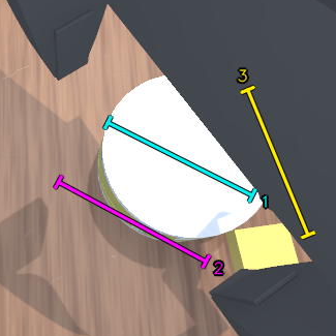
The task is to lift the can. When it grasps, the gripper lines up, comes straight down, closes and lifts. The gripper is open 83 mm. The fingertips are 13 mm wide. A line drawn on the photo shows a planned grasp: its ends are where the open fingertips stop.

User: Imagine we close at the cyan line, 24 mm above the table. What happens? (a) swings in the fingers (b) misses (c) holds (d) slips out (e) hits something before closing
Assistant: e
